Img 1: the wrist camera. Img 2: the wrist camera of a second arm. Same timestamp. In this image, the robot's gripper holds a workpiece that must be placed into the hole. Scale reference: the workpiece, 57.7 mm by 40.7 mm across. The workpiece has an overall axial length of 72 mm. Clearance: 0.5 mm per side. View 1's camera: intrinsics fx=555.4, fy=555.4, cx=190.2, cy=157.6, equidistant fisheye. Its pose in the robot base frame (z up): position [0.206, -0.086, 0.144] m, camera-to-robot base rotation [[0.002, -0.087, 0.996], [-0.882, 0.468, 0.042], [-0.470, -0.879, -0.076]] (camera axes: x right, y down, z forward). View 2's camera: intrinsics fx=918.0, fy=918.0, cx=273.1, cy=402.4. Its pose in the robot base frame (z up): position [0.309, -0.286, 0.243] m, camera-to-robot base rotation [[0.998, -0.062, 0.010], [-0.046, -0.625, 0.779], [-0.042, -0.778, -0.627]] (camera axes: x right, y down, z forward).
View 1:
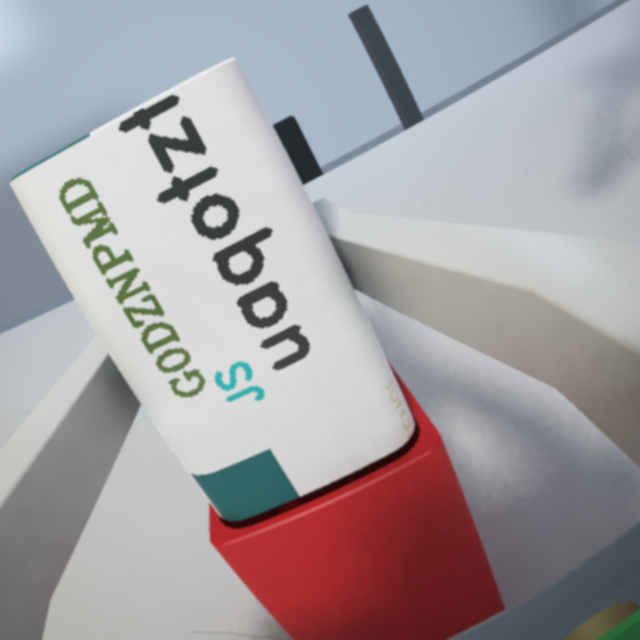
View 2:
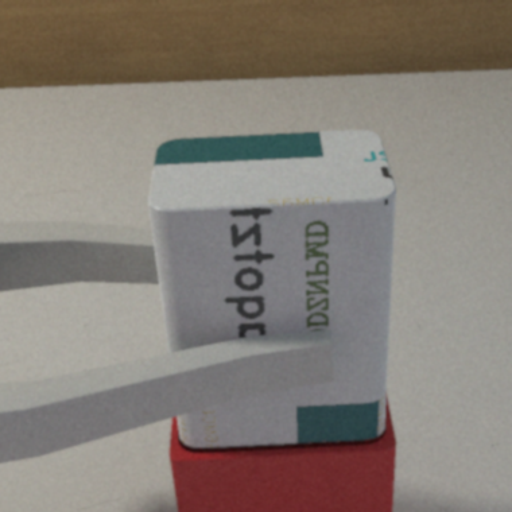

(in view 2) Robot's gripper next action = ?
It's lined up and straight, so slide it straight in.
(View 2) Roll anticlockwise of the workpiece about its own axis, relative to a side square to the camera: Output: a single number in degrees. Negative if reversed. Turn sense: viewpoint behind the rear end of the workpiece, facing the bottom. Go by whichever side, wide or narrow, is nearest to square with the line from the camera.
0
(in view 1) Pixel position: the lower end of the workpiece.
(297, 409)
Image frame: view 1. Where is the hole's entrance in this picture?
(299, 413)
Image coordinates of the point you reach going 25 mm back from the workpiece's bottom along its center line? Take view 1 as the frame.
(247, 321)
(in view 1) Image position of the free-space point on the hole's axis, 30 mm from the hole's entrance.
(239, 306)
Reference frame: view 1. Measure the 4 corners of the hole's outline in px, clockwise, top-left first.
(213, 390), (350, 322), (430, 442), (219, 538)
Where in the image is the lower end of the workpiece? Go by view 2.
(280, 398)
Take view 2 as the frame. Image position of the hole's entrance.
(280, 402)
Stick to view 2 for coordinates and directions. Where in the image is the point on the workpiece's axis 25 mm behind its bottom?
(277, 328)
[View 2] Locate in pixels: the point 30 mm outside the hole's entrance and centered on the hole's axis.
(275, 316)
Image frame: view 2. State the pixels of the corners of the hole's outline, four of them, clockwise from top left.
(183, 365), (371, 355), (388, 444), (176, 454)
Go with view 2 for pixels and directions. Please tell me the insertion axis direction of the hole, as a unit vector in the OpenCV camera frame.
[0.04, 0.78, 0.63]
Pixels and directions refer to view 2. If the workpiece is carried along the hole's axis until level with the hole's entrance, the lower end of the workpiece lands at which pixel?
(280, 402)
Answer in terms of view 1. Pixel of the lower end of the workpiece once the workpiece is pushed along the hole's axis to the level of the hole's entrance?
(299, 413)
